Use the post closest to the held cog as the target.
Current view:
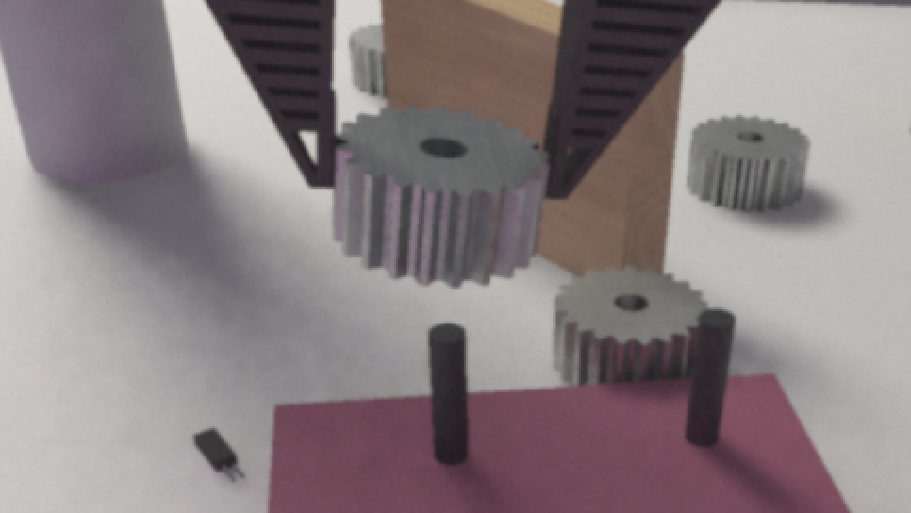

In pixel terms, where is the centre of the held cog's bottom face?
(435, 236)
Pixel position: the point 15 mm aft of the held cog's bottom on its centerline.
(441, 172)
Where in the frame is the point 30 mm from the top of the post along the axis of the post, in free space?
(442, 214)
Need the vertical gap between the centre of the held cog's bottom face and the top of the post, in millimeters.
26.0
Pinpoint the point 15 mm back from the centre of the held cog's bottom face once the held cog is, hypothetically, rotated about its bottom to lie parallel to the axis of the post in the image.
(433, 171)
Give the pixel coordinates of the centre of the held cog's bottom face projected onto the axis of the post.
(443, 231)
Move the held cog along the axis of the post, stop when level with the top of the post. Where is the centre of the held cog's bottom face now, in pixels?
(439, 338)
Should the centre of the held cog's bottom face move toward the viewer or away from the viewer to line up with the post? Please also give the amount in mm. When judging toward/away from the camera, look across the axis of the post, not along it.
2.4 mm away
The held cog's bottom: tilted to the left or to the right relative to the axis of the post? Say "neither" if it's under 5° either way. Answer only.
left
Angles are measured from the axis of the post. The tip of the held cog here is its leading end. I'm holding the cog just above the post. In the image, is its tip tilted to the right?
No
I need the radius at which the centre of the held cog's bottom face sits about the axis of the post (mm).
3.0
